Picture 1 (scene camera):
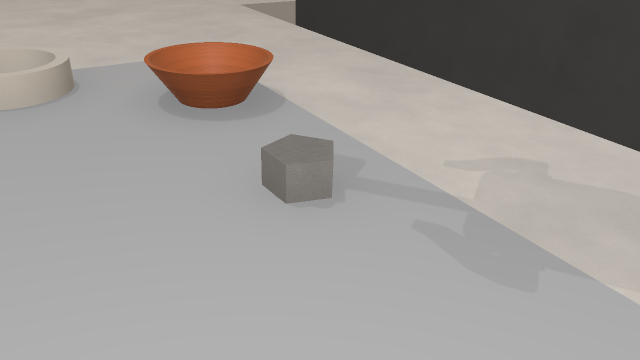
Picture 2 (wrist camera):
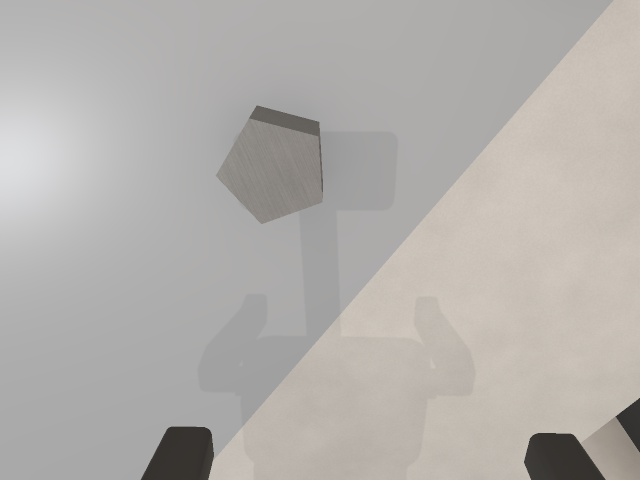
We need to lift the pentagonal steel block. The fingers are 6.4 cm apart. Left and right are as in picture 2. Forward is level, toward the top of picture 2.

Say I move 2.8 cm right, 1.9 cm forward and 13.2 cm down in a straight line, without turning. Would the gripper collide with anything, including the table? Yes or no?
Yes
